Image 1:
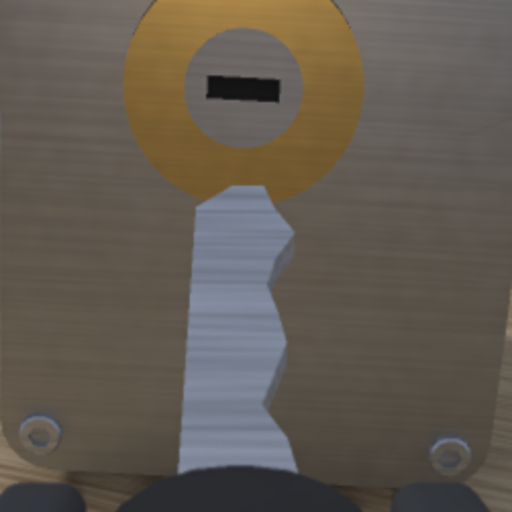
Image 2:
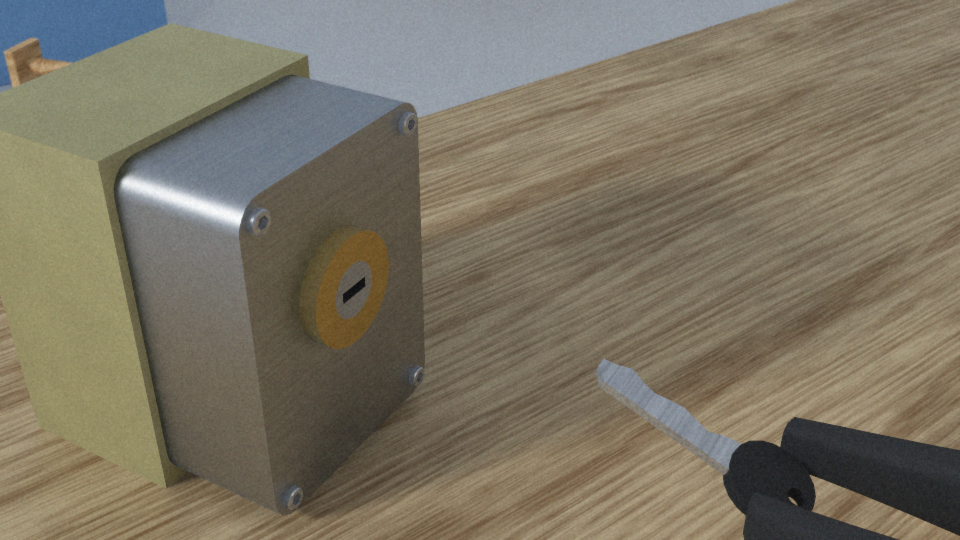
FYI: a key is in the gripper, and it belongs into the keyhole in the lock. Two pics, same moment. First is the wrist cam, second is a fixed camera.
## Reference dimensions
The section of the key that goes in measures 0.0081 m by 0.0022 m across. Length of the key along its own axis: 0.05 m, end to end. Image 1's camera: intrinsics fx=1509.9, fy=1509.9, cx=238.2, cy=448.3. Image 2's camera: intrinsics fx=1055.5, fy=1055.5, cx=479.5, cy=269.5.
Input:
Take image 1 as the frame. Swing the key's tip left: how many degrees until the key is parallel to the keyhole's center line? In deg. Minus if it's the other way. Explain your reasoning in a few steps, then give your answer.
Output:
Tip at (248, 196)
30 mm back along its center line: (241, 462)
If it were straight, that would be at (251, 313)
The difference has a component of 9.0 px left
At about 15.58 px/mm, that's 9.0 / 15.58 = 0.6 mm
Its rear end leans asin(0.6 / 30) = 1° that way, so its tip points right
=> +1
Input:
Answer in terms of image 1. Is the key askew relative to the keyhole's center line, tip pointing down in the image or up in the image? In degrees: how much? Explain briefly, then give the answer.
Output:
Tip at (248, 196)
30 mm back along its center line: (241, 462)
If it were straight, that would be at (251, 313)
The difference has a component of 160.4 px down in the image
At about 14.55 px/mm, that's 160.4 / 14.55 = 11.0 mm
Its rear end leans asin(11.0 / 30) = 22° that way, so its tip points up in the image
=> Up, 22°
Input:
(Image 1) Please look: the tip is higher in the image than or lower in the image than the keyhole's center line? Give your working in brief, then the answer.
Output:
Tip at (248, 196), keyhole at (243, 88)
Gap along the axis ≈ 62.2 mm
Pushed straight in, it lands at (245, 69)
Its miss has a component of 19.6 px up in the image
Scale that way ≈ 8.57 px/mm
Offset = 19.6 / 8.57 = 2.3 mm
=> Higher
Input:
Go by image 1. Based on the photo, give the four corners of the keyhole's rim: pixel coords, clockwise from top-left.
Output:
(207, 74), (280, 79), (279, 102), (206, 98)
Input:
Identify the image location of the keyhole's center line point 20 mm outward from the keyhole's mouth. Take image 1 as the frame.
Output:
(244, 121)
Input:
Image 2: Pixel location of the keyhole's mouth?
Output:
(354, 290)
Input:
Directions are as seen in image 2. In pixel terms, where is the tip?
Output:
(599, 365)
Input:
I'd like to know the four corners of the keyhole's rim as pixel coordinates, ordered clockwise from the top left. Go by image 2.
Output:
(342, 294), (364, 276), (365, 286), (343, 304)
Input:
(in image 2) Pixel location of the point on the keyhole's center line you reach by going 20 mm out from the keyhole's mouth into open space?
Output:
(426, 315)
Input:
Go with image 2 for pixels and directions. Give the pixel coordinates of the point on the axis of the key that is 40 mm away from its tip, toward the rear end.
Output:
(764, 481)
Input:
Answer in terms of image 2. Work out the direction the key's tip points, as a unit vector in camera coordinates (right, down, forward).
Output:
[-0.80, -0.56, 0.19]
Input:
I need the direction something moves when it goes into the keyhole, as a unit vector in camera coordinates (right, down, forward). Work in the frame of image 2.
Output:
[-0.87, -0.27, 0.42]
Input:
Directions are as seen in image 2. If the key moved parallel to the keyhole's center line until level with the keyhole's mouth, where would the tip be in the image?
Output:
(353, 281)
